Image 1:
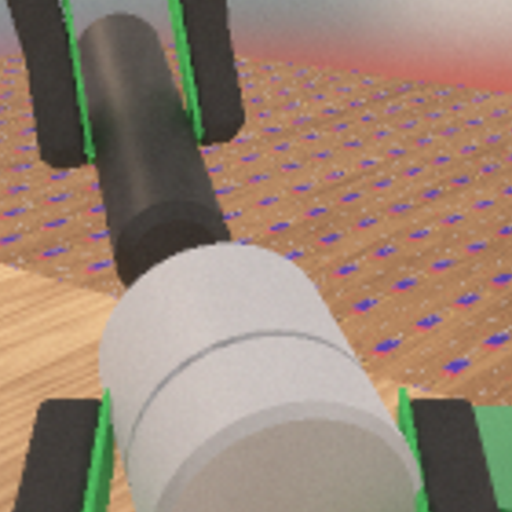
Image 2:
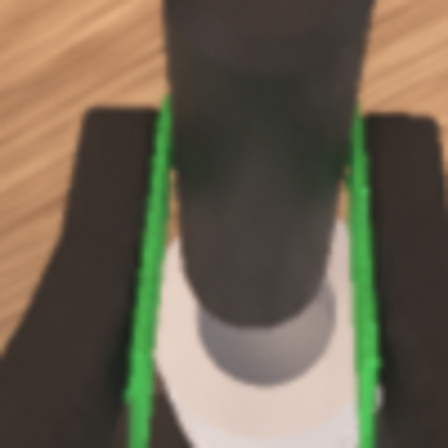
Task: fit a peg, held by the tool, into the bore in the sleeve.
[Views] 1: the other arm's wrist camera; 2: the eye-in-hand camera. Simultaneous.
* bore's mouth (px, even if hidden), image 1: (215,348)
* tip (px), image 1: (175,260)
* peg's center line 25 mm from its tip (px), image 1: (152,175)
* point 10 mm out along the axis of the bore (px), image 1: (196,304)
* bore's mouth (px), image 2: (265,311)
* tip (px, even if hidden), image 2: (254,256)
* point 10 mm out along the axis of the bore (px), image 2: (261,288)
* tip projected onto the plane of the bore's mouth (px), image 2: (263,310)
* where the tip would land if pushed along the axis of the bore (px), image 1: (213,350)

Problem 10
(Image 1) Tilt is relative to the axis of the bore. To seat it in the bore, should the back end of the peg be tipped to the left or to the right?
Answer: left

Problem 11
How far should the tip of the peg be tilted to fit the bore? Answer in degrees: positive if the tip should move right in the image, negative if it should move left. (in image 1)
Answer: +4°
